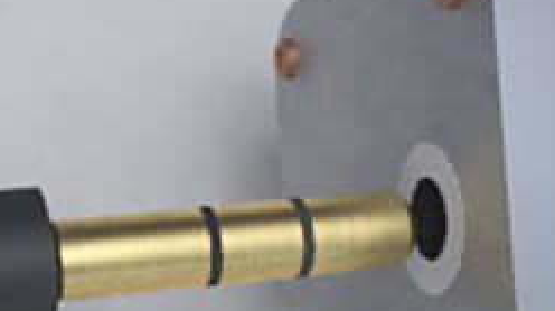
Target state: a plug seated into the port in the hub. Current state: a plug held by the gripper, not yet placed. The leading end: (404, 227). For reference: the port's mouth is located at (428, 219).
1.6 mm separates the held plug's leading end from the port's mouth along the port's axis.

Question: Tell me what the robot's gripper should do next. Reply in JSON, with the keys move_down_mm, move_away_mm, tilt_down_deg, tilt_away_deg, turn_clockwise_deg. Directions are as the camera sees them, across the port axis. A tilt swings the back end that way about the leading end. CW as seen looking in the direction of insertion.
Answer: {"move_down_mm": -0.5, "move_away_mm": -1.1, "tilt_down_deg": -1, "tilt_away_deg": 0, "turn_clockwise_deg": 0}
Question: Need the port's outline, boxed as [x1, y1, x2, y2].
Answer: [410, 176, 448, 261]
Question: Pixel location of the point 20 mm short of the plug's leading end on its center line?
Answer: (168, 250)
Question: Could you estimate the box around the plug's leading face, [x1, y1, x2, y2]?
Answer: [393, 200, 416, 254]
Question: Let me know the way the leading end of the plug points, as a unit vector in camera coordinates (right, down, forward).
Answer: [0.97, -0.09, 0.21]
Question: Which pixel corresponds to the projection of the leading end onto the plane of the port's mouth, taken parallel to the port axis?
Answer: (423, 226)
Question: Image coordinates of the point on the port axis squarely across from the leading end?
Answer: (410, 220)
